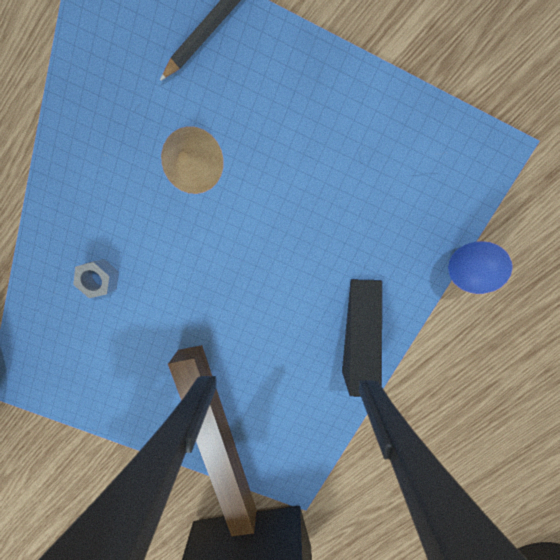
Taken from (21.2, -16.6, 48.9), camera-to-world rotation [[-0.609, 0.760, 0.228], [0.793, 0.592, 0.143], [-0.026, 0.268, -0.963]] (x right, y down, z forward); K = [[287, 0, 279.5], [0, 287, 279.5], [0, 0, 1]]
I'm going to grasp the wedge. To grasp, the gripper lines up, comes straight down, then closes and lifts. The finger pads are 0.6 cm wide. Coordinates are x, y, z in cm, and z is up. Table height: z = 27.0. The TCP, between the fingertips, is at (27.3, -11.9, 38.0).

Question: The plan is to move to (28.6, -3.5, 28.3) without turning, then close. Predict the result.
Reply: It's held firmly, and lifts cleanly.

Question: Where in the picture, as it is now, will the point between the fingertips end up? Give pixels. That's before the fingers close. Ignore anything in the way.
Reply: (359, 376)

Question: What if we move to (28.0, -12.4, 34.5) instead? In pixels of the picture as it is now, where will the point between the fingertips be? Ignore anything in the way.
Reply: (272, 347)

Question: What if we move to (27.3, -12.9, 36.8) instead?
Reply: (270, 355)

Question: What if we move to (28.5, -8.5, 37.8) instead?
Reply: (328, 436)

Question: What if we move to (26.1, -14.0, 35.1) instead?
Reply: (270, 310)

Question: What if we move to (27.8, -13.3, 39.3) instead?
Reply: (251, 393)

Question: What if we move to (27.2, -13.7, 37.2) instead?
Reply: (257, 350)

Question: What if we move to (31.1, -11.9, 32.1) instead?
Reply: (252, 367)
